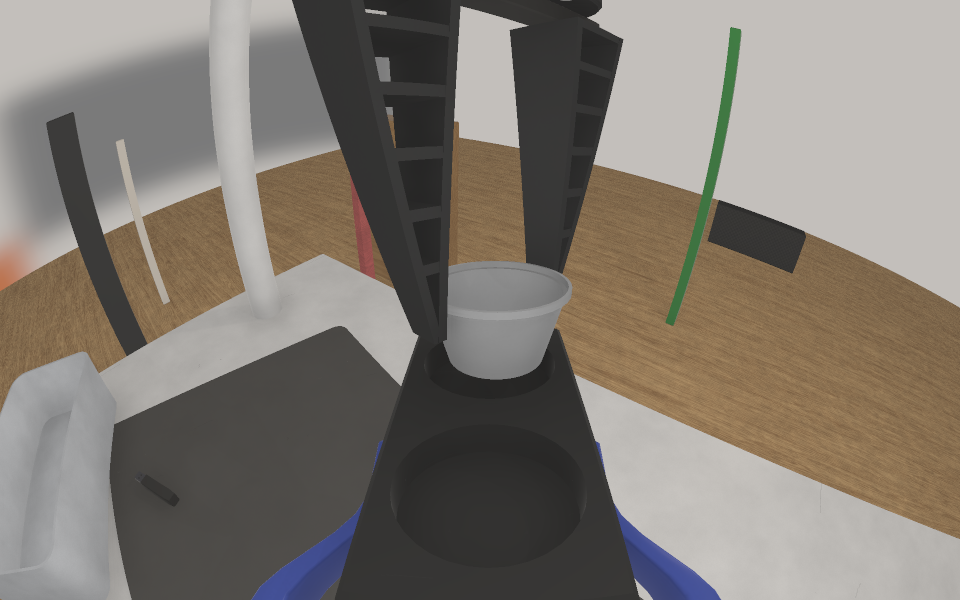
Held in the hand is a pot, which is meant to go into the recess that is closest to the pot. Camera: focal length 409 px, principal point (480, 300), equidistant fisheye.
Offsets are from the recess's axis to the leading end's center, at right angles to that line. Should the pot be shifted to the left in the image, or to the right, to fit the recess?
It should be shifted to the left.
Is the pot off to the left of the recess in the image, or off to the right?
It's off to the right.
